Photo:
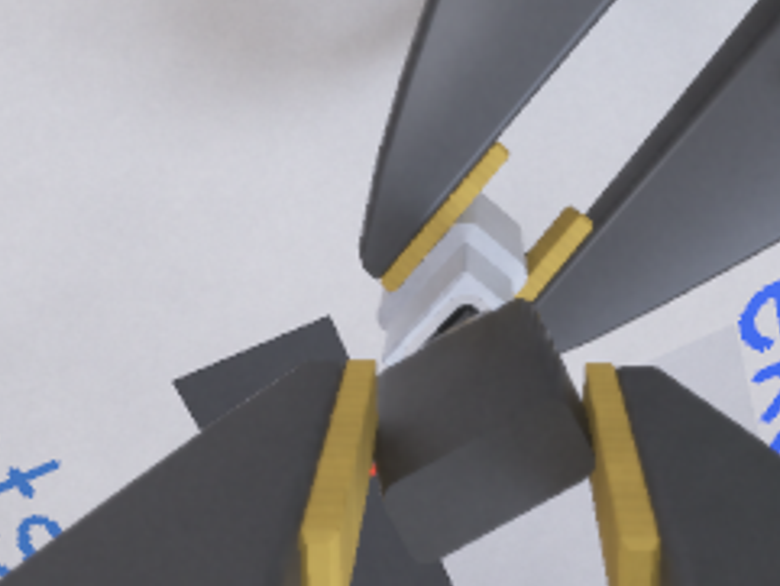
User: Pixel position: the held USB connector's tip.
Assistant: [460, 337]

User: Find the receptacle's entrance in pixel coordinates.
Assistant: [447, 338]

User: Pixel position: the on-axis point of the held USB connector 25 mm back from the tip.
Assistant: [486, 464]

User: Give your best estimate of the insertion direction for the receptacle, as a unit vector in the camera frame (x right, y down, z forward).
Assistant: [0.03, -0.19, 0.98]

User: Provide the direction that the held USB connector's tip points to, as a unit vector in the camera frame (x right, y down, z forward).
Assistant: [-0.06, -0.06, 1.00]

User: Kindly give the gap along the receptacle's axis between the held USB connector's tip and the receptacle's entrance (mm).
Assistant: 6.0 mm

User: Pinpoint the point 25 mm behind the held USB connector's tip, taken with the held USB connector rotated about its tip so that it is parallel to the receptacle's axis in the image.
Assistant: [451, 511]

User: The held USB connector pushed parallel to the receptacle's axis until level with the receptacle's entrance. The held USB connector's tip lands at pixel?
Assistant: [462, 308]

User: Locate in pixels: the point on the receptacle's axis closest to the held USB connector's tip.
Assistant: [445, 369]

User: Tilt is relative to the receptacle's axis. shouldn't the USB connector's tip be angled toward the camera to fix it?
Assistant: yes

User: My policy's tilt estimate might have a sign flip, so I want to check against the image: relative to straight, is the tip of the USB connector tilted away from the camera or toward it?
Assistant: The tip is tilted away from the camera.

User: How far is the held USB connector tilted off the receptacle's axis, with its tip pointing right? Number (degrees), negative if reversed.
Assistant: -5

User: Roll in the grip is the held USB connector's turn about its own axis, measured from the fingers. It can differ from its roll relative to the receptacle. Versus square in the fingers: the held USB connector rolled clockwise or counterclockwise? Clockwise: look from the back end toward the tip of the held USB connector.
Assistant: Counterclockwise

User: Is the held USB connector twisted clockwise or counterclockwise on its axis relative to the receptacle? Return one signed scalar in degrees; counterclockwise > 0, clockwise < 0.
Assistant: -21

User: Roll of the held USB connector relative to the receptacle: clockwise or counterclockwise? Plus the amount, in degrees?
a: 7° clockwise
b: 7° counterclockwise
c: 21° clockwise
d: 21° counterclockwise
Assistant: c

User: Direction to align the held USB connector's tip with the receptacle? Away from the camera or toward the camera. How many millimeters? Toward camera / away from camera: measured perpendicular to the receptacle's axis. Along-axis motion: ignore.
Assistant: Away, 3.3 mm
